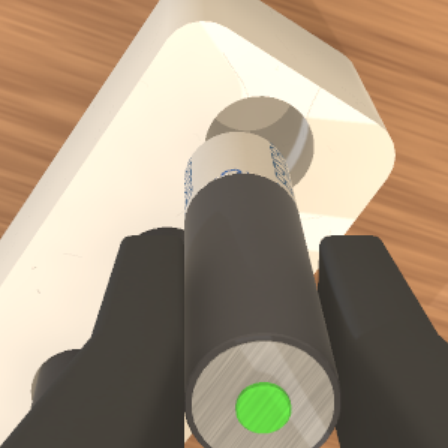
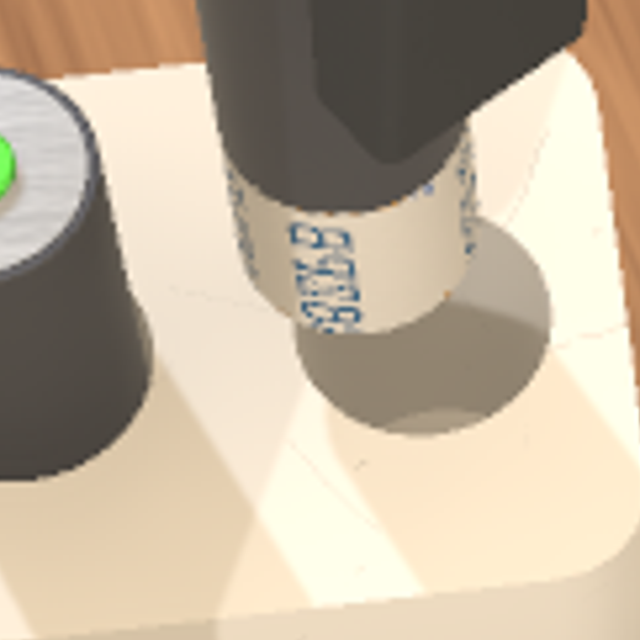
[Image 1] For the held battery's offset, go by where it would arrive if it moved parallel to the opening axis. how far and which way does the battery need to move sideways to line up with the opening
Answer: 4.8 mm right
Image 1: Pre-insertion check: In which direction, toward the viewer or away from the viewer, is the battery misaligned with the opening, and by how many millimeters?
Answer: Away from the viewer, 1.2 mm
